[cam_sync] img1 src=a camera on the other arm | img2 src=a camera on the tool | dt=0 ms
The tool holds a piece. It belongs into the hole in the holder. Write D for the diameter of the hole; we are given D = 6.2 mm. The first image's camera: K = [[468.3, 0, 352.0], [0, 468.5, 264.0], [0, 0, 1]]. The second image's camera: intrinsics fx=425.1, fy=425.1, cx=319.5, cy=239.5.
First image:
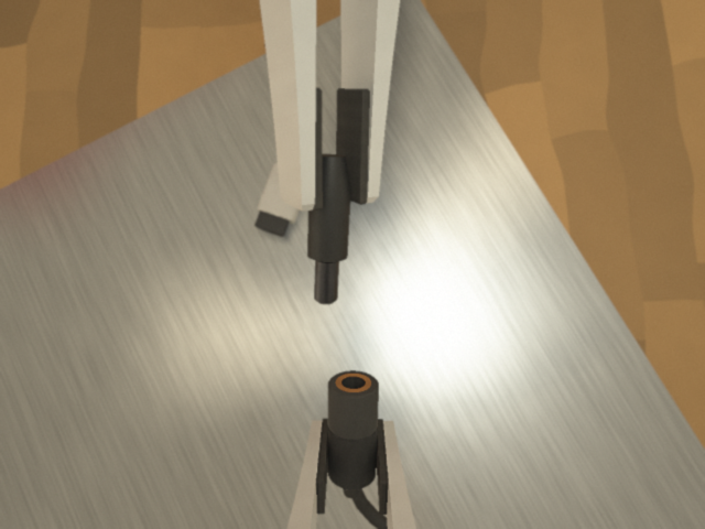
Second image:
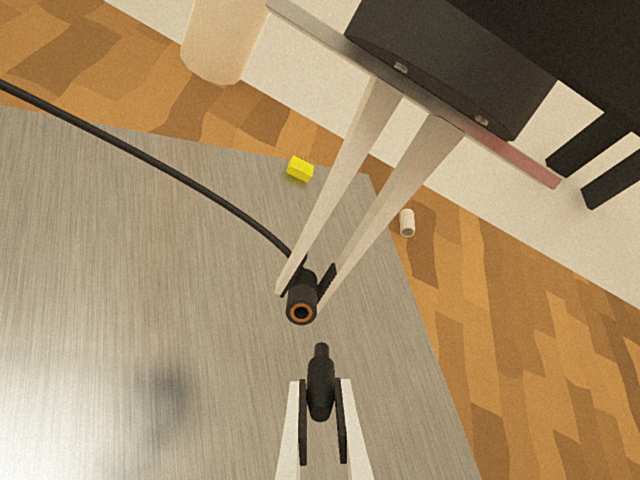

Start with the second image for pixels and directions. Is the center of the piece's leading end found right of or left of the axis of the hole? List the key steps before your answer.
Tip at (321, 347), hole at (301, 312)
Gap along the axis ≈ 24.0 mm
Pushed straight in, it lands at (321, 310)
Its miss has a component of 20.1 px right
Scale that way ≈ 2.43 px/mm
Offset = 20.1 / 2.43 = 8.3 mm
=> right
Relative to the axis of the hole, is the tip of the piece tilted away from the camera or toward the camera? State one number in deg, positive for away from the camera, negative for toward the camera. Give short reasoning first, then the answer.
If it were straight, the piece would be seen about 38° from end-on
It's seen about 35° from end-on
Its back end leans 38 - 35 = 3° toward the camera, so its tip points away from the camera
=> 3
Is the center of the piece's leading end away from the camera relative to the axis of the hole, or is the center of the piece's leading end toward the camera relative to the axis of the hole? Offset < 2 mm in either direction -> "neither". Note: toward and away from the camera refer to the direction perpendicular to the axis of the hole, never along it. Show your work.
The second image: tip at (321, 347), hole at (301, 312)
The first image: tip at (325, 301), hole at (353, 382)
Let g be the gap along the axis, d the offset away from the second image's camera, and s the offset to the right in the second image
s ≈ 8.3 mm
In the second image it looks 11.8 mm out along the axis: 0.55 g + 0.83 d - 0.04 s = 11.8
In the first image it looks 17.9 mm out along the axis: 0.86 g + 0.45 d - 0.24 s = 17.9
Solving: g = 23.7 mm, d = -1.1 mm
=> neither
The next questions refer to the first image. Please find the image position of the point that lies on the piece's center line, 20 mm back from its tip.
(329, 216)
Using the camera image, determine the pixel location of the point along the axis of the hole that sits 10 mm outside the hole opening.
(354, 347)
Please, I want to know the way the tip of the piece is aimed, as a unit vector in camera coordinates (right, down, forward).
[-0.05, 0.95, 0.32]
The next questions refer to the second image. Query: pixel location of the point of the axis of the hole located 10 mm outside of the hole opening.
(300, 327)
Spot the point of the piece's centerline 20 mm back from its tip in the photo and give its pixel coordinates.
(320, 384)
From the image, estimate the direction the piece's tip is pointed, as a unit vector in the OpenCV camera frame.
[0.02, -0.35, 0.94]
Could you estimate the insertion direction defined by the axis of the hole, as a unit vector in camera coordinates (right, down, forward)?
[0.00, -0.40, 0.92]
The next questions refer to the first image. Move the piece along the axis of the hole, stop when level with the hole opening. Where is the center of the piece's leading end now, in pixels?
(326, 393)
